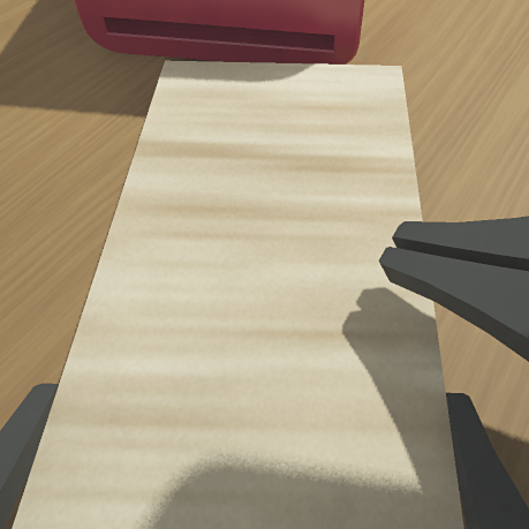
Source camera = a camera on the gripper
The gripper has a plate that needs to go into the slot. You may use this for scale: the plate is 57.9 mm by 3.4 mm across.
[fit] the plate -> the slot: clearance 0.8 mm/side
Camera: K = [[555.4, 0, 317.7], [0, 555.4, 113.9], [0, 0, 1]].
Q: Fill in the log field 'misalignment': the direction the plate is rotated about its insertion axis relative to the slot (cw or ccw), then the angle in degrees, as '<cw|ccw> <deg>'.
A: ccw 2
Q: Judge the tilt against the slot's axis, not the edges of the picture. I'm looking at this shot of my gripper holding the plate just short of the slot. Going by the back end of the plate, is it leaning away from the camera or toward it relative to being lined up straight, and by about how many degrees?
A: Toward the camera, 2°
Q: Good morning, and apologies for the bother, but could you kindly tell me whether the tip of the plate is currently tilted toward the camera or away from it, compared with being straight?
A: Away
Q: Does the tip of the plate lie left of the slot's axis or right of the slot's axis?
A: Right
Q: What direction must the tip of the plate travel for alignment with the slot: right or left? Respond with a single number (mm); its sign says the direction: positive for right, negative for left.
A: -17.6
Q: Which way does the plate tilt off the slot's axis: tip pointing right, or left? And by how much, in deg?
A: Left, 3°
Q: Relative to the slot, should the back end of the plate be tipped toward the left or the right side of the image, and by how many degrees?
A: Toward the left side, 3 degrees
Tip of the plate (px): (283, 68)
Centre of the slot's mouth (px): (219, 34)
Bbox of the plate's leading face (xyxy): [165, 60, 401, 75]
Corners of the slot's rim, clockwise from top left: (102, 17), (334, 36), (333, 51), (107, 33)
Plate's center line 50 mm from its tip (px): (266, 245)
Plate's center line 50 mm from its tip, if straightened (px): (252, 248)
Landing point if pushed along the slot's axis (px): (287, 43)
